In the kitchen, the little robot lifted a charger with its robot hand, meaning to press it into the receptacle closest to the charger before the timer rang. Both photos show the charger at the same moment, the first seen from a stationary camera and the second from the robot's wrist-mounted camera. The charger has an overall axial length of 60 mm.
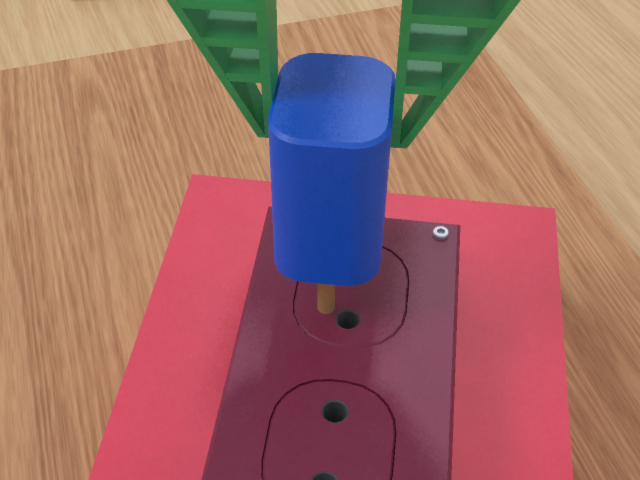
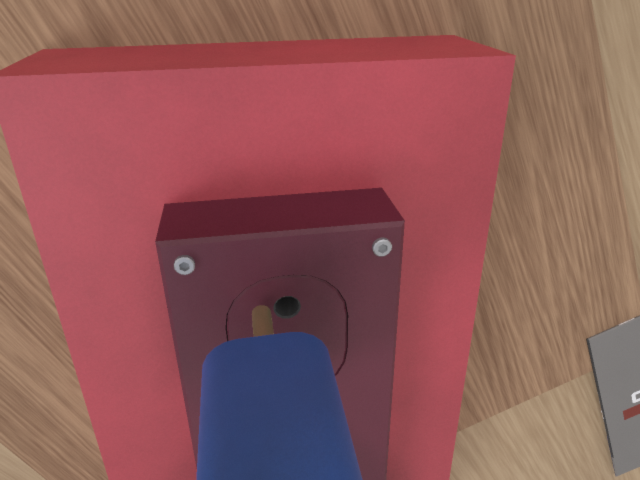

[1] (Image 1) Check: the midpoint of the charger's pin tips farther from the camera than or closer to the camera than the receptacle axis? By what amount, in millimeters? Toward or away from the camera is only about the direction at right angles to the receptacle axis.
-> Farther, 1.5 mm
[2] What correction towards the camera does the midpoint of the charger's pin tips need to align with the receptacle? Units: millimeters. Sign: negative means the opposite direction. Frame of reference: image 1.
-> 1.5
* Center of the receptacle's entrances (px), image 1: x=351, y=291
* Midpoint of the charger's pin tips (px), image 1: x=329, y=280
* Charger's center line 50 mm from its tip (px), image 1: x=332, y=132
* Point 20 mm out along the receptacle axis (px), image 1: x=354, y=238
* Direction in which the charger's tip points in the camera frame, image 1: [-0.01, 0.69, 0.72]
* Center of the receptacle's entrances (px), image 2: x=288, y=339
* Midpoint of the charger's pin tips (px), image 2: x=264, y=344
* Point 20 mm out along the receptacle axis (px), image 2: x=298, y=399
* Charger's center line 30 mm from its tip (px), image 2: x=275, y=445
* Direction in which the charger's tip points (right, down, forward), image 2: [-0.16, -0.47, 0.87]
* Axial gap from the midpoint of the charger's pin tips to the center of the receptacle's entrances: 2.1 mm
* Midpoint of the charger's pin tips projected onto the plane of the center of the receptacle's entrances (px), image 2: x=264, y=338
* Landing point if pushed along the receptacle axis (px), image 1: x=329, y=285
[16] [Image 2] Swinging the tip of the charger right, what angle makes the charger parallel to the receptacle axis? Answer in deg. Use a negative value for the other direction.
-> 0
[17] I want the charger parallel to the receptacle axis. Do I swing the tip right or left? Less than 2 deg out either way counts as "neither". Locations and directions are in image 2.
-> neither
